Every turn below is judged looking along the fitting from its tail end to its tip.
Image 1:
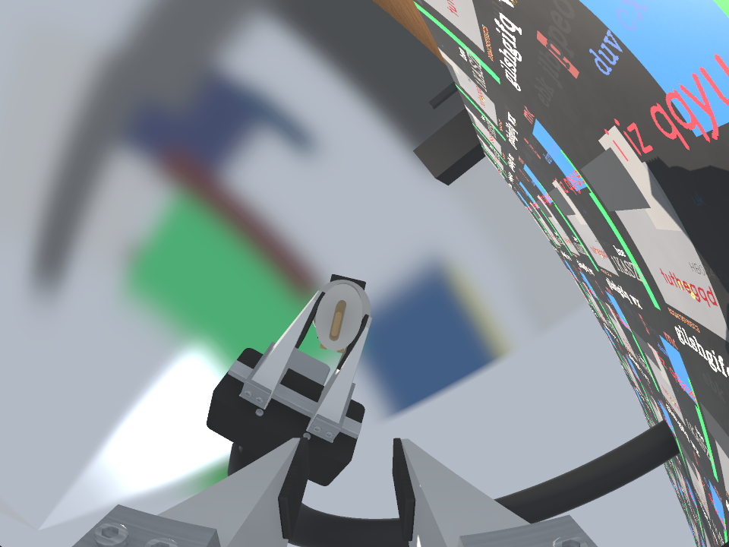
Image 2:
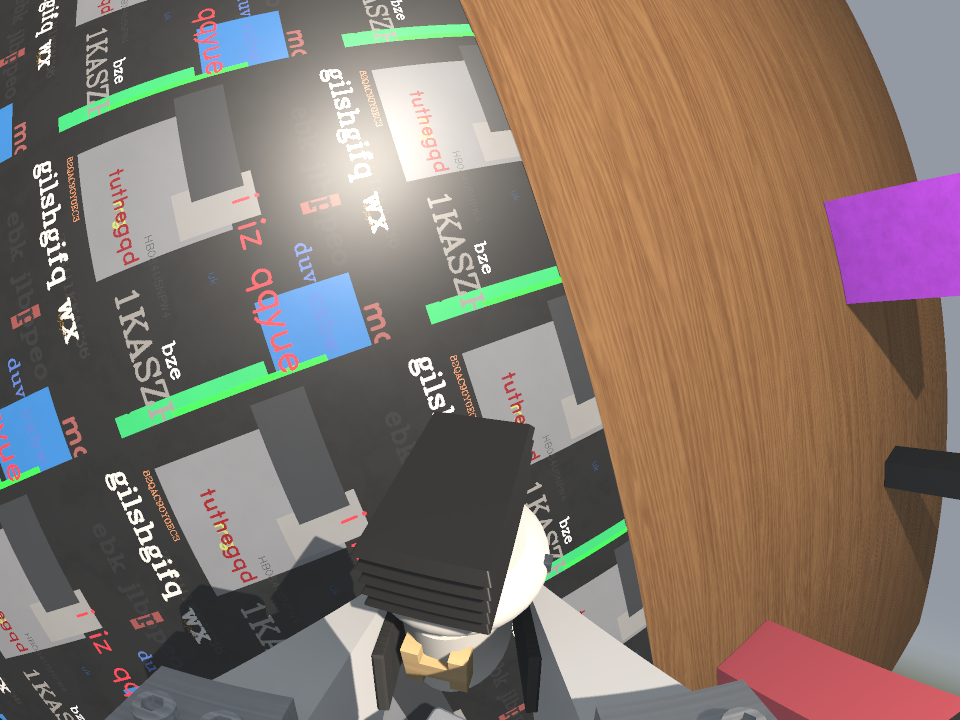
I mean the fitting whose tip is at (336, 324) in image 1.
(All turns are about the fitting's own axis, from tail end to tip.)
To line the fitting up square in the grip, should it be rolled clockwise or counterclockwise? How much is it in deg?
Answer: Counterclockwise, 14.0°
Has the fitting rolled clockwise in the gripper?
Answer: Yes
